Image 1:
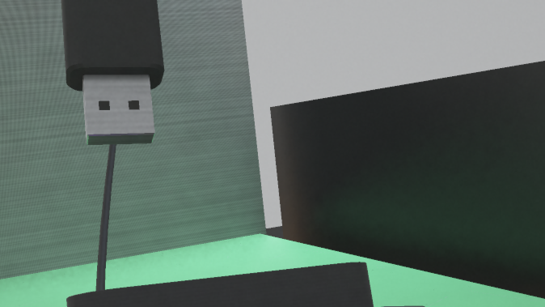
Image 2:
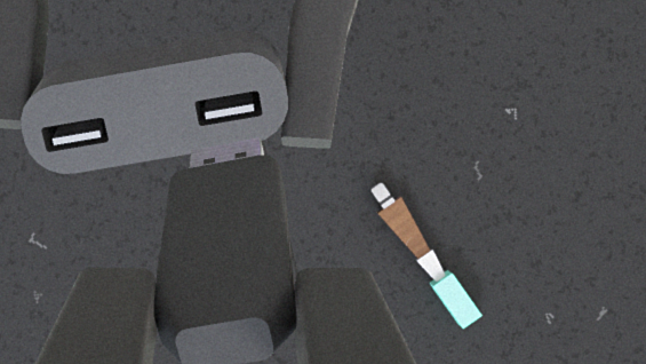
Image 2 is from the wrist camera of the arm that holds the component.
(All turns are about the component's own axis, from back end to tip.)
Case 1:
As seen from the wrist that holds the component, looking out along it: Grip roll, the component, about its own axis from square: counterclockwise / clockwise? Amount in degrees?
Counterclockwise, 12.0 degrees
